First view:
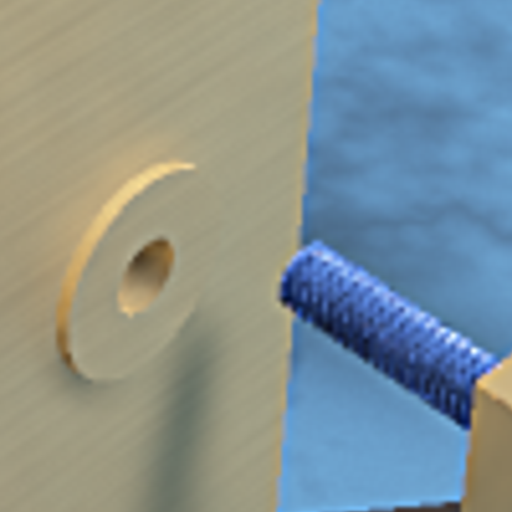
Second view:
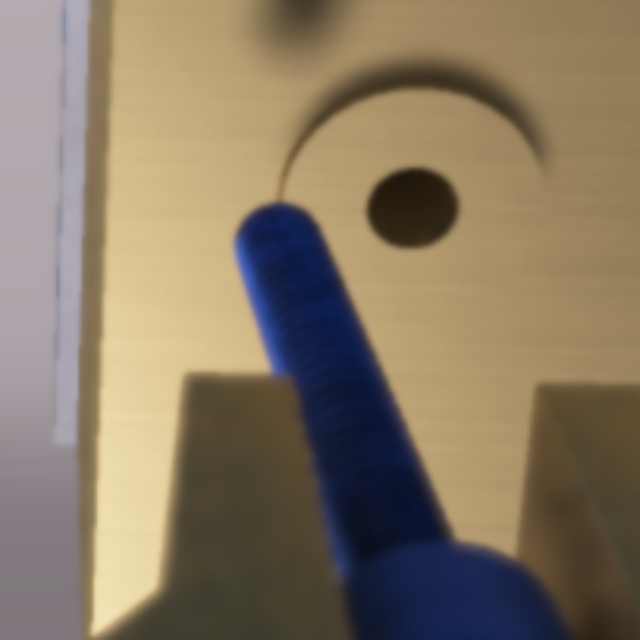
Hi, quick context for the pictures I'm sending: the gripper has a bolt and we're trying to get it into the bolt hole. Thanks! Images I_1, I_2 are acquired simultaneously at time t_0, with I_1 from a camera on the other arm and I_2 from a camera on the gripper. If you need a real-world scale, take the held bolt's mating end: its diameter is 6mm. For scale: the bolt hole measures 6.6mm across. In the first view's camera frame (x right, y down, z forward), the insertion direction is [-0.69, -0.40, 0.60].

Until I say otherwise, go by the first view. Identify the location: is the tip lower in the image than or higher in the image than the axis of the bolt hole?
Higher
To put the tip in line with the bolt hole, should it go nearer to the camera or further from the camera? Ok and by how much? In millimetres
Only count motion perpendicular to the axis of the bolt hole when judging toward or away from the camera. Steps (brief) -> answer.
The first view: tip at (301,273), bolt hole at (146,276)
The second view: tip at (277,240), bolt hole at (412,208)
Let g be the gap along the axis, d the offset away from the first view's camera, and s the offset downward in the first view
s ≈ -6.1 mm
In the first view it looks 10.5 mm out along the axis: 0.87 g + 0.49 d + 0.01 s = 10.5
In the second view it looks -0.9 mm out along the axis: 0.59 g - 0.75 d - 0.29 s = -0.9
Solving: g = 7.0 mm, d = 9.1 mm
Answer: Nearer, 9.1 mm
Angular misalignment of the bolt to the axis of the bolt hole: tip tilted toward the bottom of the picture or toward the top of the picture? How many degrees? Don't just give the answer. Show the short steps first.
Tip at (301,273)
10 mm back along its center line: (397,338)
If it were straight, that would be at (403,329)
The difference has a component of 10.9 px toward the bottom of the picture
At about 12.9 px/mm, that's 10.9 / 12.9 = 0.8 mm
Its back end leans asin(0.8 / 10) = 5° that way, so its tip points toward the top of the picture
Answer: Up, 5°
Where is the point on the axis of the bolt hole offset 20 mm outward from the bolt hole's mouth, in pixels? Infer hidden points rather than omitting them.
(349,390)
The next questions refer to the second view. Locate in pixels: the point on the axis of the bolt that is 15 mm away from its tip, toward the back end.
(335,393)
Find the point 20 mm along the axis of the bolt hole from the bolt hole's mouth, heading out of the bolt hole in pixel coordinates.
(499,418)
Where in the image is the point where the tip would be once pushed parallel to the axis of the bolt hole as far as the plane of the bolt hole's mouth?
(261,179)
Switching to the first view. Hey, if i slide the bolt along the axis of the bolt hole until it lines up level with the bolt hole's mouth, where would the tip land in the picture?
(232,236)
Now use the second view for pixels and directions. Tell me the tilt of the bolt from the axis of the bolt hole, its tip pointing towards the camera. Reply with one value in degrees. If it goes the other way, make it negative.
-2
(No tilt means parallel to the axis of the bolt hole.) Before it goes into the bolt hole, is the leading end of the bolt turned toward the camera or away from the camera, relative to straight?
away
